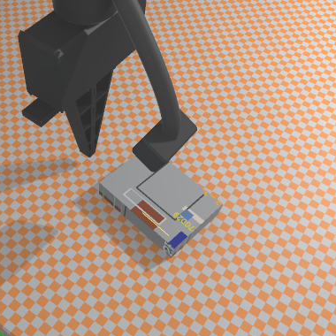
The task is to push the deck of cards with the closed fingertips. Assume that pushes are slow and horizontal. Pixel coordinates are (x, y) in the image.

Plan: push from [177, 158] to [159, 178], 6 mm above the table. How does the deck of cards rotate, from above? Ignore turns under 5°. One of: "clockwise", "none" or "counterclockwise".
counterclockwise
